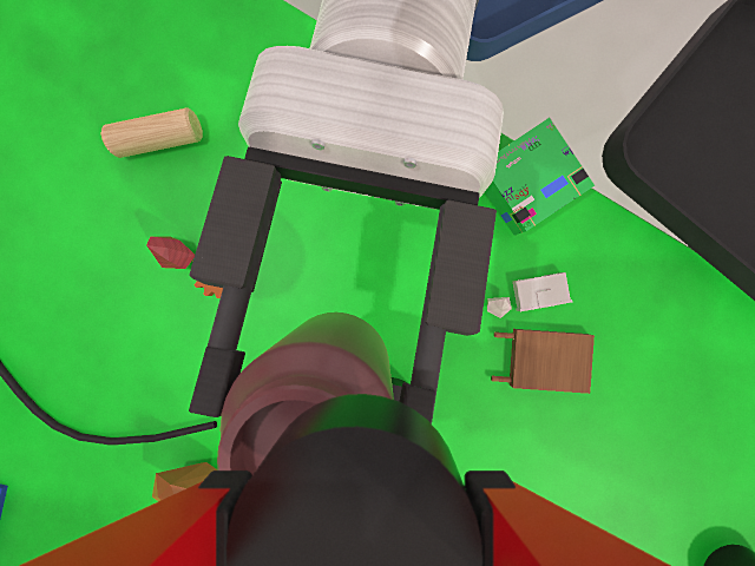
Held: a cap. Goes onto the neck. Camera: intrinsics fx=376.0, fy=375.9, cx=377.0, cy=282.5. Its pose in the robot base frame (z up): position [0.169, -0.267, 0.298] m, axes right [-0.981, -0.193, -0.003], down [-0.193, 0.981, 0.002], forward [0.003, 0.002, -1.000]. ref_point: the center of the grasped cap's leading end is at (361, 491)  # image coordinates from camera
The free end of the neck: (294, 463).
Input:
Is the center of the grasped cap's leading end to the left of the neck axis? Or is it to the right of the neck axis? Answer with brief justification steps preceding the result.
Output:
Leading end at (361, 491), neck at (294, 463)
Gap along the axis ≈ 13.0 mm
Pushed straight on, it lands at (363, 464)
Its miss has a component of 67.3 px to the right
Scale that way ≈ 3.48 px/mm
Offset = 67.3 / 3.48 = 19.3 mm
So: right
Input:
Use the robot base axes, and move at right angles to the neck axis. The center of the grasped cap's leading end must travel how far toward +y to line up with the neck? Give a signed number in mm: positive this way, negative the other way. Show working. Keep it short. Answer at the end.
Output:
Move to the right ≈ -19.3 mm, along [-1.00, 0.05, -0.01]
Move away from the viewer ≈ 4.3 mm, along [0.05, 1.00, -0.04]
y: -19.3 × 0.05 + 4.3 × 1.0 = 3.3 mm
So: +3.3
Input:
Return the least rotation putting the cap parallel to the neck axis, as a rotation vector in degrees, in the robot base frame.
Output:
[-2, -2, 0]
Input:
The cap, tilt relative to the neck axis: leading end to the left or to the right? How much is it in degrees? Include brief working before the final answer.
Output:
Leading end at (361, 491)
20 mm back along its center line: (354, 546)
If it were straight, that would be at (356, 551)
The difference has a component of 3.6 px to the left
At about 5.01 px/mm, that's 3.6 / 5.01 = 0.7 mm
Its back end leans asin(0.7 / 20) = 2° that way, so its leading end points to the right
So: right, 2°
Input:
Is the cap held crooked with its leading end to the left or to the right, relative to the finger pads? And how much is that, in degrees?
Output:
right, 1°
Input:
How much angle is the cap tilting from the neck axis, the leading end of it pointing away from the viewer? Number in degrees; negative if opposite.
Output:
+2
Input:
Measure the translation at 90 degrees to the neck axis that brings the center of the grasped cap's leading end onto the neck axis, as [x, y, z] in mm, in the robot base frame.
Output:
[19.5, 3.4, 0.1]
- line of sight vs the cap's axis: 29°
